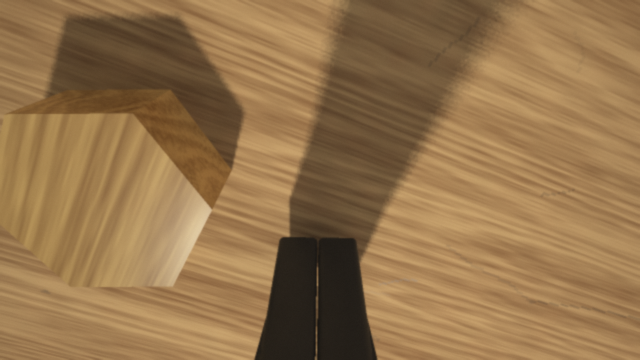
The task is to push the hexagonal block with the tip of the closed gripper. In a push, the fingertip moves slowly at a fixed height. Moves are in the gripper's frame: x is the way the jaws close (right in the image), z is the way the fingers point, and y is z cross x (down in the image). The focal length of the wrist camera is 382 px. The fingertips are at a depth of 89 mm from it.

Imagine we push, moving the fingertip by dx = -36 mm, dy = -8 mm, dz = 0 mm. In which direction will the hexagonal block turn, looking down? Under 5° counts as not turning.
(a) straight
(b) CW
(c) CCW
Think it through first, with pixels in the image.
The push goes from (317, 272) to (156, 242).
In the image, it goes mostly left.
The center of mass is at (120, 188). Projected to the push's height, it's at (123, 185).
The push's line passes below the center of mass.
Pushing left, below the center of mass, turns it clockwise.
Answer: b

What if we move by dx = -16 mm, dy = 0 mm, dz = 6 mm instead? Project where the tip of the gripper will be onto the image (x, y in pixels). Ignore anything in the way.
(252, 255)

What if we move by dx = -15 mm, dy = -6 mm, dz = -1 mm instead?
(250, 253)

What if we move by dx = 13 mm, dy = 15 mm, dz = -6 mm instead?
(371, 340)
